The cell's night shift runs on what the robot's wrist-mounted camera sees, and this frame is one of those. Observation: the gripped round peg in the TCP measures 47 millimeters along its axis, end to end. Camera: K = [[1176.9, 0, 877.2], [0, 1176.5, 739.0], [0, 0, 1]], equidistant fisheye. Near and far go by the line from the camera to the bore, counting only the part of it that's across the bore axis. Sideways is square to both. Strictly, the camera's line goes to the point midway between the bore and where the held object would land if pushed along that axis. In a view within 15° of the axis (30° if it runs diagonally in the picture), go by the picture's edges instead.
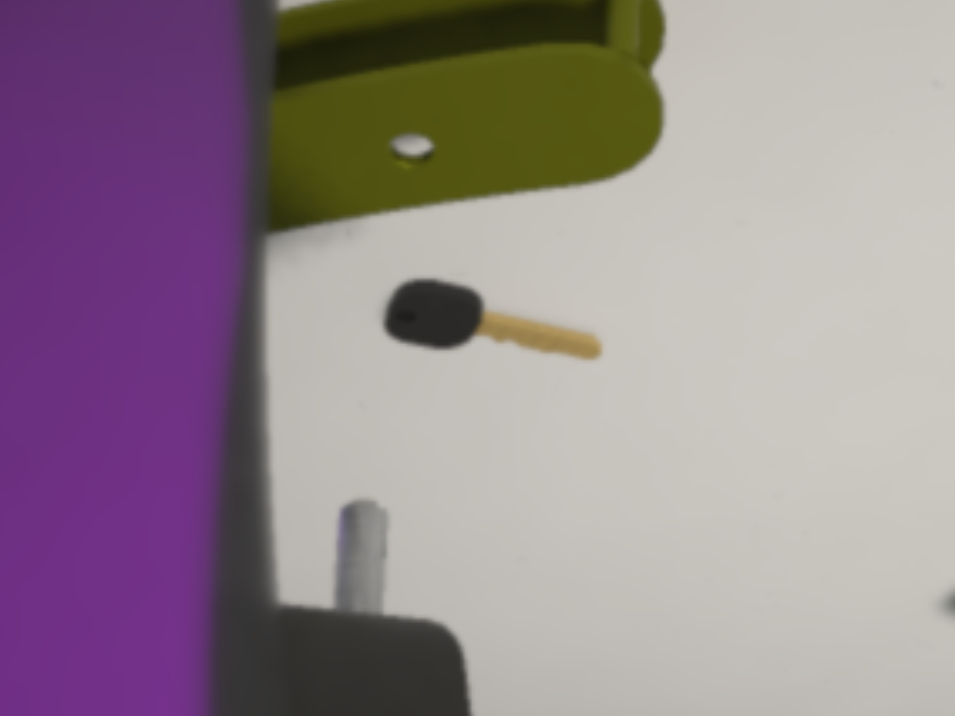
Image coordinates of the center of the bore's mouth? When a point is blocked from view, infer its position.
(410,150)
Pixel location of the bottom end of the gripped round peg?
(364,506)
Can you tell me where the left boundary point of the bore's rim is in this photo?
(389,148)
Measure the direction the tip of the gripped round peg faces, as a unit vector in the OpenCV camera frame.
[-0.09, -0.97, 0.24]
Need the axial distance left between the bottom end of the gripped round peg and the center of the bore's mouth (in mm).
60.5 mm
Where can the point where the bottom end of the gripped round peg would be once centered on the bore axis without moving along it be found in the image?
(368,507)
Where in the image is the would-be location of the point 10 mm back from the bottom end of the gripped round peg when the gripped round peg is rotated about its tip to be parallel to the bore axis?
(359,580)
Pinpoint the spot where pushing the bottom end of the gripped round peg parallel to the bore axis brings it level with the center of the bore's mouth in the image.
(407,150)
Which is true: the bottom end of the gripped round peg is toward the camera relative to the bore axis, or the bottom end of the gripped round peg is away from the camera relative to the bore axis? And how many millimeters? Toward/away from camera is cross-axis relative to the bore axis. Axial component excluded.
0.0 mm
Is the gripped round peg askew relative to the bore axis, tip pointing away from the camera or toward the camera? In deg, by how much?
0 degrees
